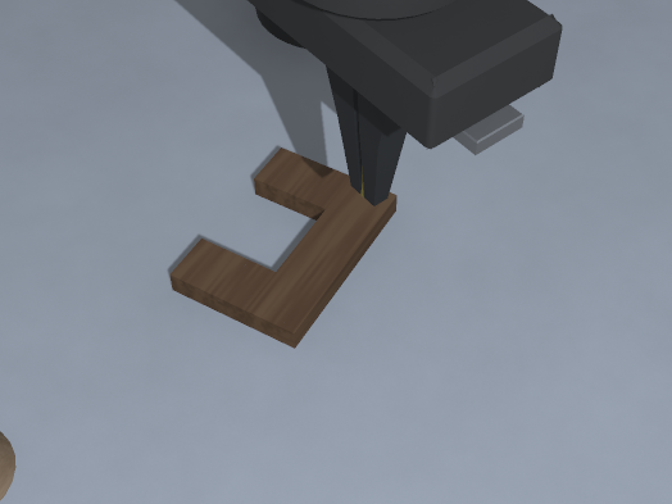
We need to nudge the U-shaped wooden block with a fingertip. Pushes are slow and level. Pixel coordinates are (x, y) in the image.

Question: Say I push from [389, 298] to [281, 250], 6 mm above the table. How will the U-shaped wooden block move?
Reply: It slides, and turns clockwise by about 20° (seen from above).
